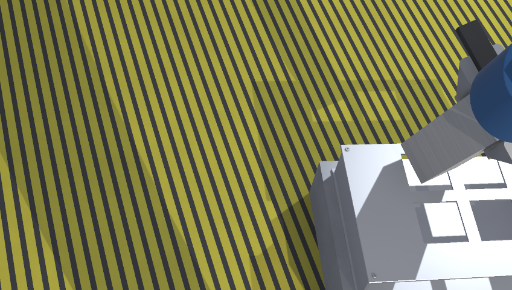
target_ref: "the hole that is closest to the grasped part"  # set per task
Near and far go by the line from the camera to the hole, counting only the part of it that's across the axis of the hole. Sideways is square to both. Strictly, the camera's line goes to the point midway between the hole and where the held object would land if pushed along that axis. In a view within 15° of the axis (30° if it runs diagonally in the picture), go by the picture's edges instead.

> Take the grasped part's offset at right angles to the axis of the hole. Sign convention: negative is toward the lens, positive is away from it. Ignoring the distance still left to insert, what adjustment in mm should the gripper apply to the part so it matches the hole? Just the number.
-6.7

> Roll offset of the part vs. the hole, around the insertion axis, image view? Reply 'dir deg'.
ccw 23

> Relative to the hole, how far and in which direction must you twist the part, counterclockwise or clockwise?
Twist it 23° clockwise.

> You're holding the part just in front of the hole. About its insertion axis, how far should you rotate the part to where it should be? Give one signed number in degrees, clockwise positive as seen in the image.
+23°

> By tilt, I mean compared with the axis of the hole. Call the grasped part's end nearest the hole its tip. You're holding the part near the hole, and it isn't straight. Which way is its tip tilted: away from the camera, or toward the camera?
away

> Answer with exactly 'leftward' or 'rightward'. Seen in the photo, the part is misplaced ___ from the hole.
leftward

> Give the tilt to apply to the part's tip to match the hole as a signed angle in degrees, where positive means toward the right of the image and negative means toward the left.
+15°

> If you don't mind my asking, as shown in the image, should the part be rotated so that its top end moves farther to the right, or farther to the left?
Its top end should move 15° farther to the left.
